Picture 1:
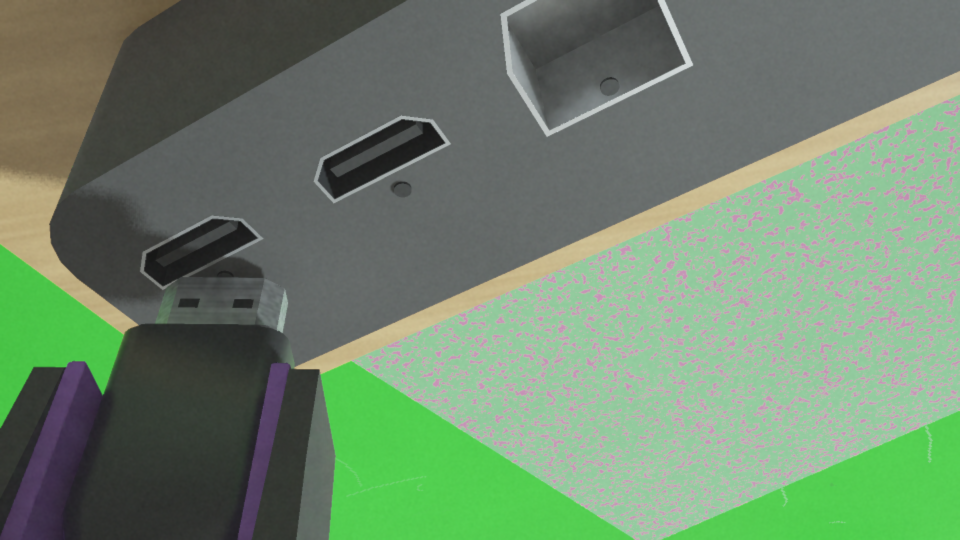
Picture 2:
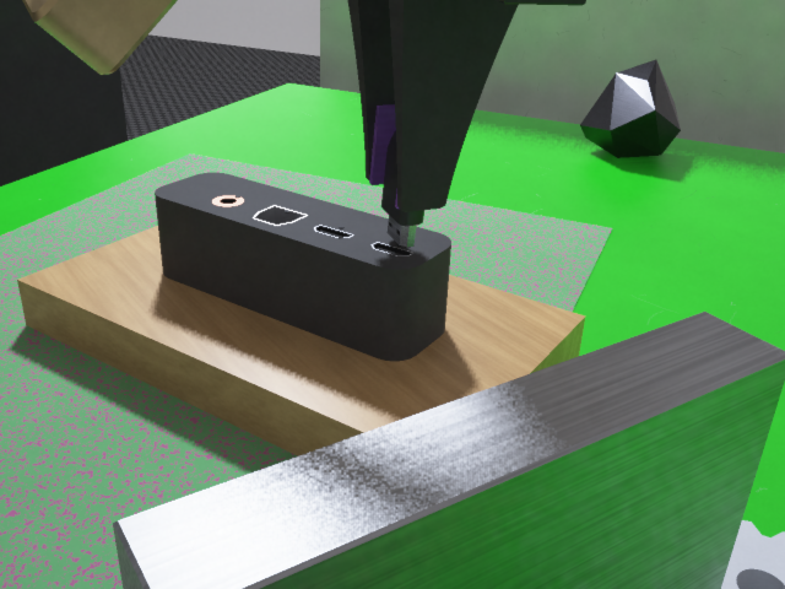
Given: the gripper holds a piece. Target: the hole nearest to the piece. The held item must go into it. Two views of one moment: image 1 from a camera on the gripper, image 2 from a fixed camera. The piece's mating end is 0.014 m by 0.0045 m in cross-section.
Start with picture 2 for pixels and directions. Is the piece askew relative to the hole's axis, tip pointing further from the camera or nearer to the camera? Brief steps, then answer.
If it were straight, the piece would be seen about 67° from end-on
It's seen about 65° from end-on
Its rear end leans 67 - 65 = 2° nearer to the camera, so its tip points further from the camera
Answer: further

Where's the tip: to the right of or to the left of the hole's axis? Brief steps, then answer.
Tip at (398, 238), hole at (390, 250)
Gap along the axis ≈ 2.2 mm
Pushed straight in, it lands at (398, 244)
Its miss has a component of 7.4 px to the right
Scale that way ≈ 2.88 px/mm
Offset = 7.4 / 2.88 = 2.6 mm
Answer: right

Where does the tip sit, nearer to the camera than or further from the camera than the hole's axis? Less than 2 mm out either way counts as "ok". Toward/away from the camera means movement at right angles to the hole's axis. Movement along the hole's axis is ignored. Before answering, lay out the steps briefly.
Picture 2: tip at (398, 238), hole at (390, 250)
Picture 1: tip at (226, 288), hole at (194, 249)
Let g be the gap along the axis, d the offset away from picture 2's camera, and s the offset to the right in picture 2
s ≈ 2.6 mm
In picture 2 it looks 4.0 mm out along the axis: 0.92 g + 0.4 d = 4.0
In picture 1 it looks 4.5 mm across the axis (right is positive): 0.99 d - 0.12 s = 4.5
Solving: g = 2.2 mm, d = 4.9 mm
Answer: further

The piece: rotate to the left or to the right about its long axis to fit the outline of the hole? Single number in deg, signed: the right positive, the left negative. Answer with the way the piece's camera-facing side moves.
+30

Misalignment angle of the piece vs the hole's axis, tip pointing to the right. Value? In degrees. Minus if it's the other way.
-4

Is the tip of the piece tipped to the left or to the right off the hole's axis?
left
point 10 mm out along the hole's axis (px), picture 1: (180, 312)
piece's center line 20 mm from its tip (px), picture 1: (190, 431)
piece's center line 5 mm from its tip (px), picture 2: (400, 225)
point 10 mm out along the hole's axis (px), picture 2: (392, 223)
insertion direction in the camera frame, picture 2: [-0.03, 0.89, 0.45]
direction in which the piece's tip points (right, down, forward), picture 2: [-0.10, 0.86, 0.49]
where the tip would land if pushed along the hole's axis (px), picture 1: (229, 275)

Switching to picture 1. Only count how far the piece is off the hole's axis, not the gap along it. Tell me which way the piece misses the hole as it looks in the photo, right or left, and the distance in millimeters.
Right, 4.4 millimeters

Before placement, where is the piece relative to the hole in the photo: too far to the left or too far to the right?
It's too far to the right.
